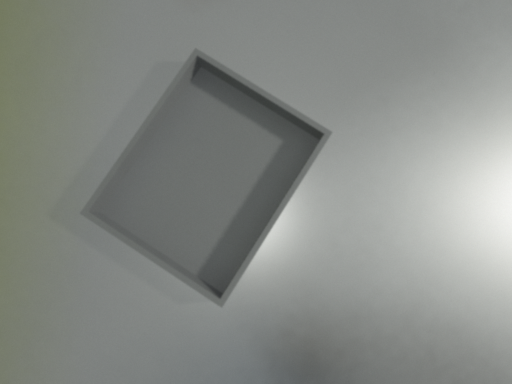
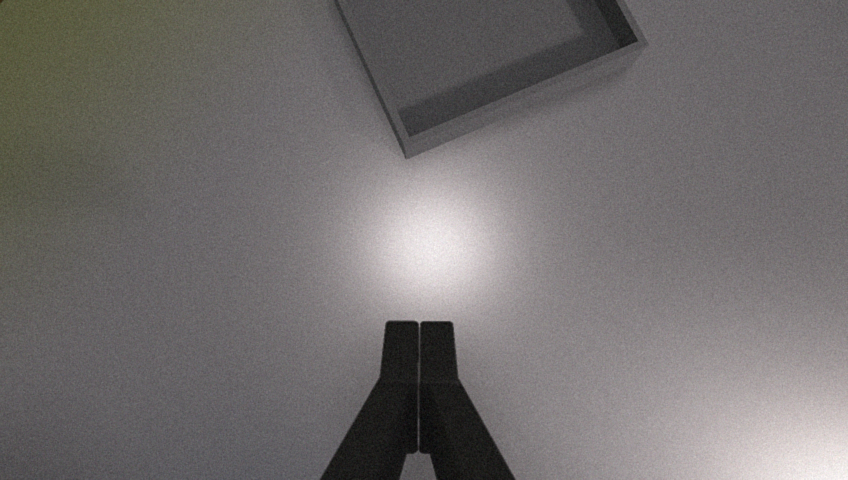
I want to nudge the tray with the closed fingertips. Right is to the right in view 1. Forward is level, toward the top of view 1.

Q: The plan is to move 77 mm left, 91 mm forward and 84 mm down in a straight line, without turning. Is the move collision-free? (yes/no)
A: no
